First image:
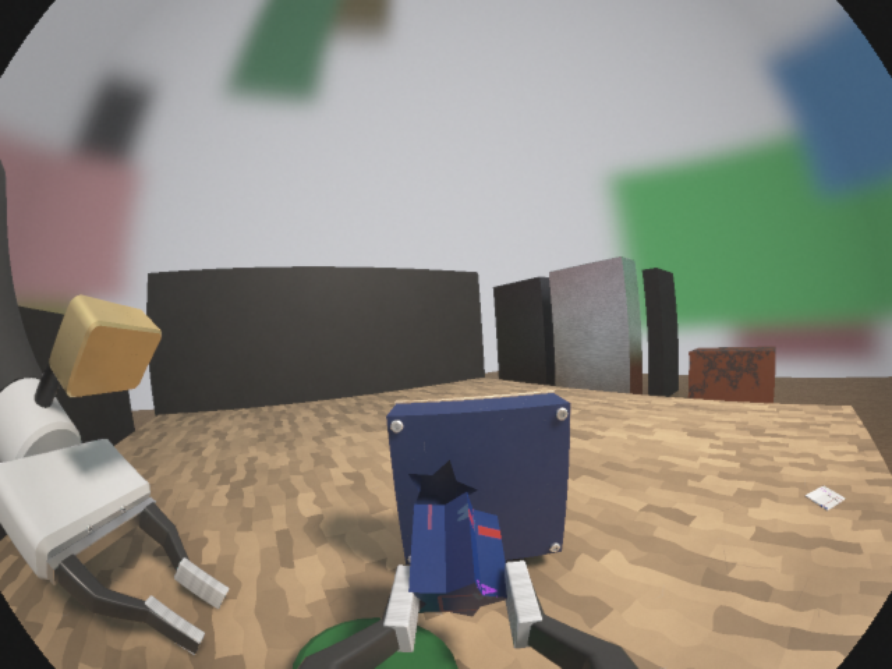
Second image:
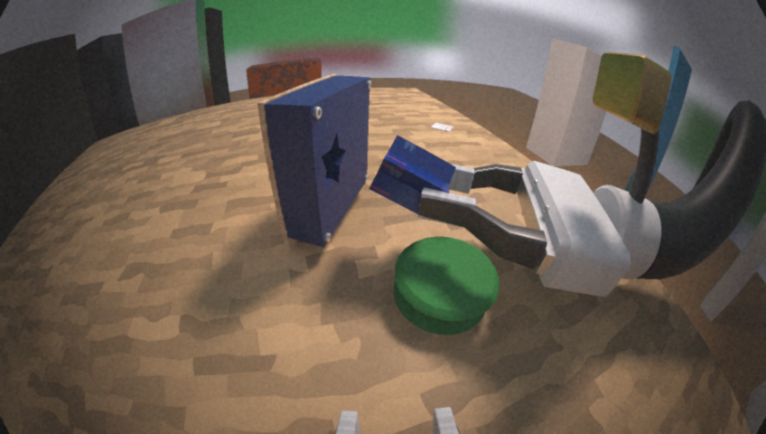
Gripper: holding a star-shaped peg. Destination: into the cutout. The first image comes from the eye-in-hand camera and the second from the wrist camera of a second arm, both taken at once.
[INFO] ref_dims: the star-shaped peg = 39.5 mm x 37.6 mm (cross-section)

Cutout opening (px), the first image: (440, 492)
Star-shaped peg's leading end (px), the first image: (453, 518)
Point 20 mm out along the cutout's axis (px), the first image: (438, 510)
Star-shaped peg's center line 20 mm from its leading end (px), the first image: (454, 553)
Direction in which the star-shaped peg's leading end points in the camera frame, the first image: [-0.02, -0.35, 0.94]
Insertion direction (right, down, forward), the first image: [0.02, 0.00, 1.00]
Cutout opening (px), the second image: (334, 162)
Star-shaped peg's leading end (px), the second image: (382, 162)
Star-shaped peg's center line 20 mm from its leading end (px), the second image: (409, 176)
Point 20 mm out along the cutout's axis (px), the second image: (362, 167)
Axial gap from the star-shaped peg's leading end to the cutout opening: 31.7 mm
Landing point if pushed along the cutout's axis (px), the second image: (338, 155)
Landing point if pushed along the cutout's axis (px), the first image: (453, 488)
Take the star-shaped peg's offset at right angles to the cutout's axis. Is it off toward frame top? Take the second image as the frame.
Yes
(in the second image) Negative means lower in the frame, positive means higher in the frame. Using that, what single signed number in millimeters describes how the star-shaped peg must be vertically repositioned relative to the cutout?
-5.2 mm
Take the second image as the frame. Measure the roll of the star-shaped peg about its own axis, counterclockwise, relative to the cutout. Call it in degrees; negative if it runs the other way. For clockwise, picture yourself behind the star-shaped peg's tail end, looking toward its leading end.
-1
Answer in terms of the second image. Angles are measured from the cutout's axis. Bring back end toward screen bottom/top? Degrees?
Toward screen top, 17°
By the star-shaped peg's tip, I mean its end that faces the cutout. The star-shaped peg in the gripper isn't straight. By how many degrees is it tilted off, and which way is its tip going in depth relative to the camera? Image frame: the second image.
11°, tip toward the camera
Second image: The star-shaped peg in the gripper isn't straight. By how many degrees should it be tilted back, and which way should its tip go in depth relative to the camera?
11°, tip away from the camera
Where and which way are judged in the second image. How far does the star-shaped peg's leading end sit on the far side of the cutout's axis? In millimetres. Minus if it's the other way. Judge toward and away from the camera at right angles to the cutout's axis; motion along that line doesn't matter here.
+5.5
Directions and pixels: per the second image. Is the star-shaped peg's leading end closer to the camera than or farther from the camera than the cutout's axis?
Farther
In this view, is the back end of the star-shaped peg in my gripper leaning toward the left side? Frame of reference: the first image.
No
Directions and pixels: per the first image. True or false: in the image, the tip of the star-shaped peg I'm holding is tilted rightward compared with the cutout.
False
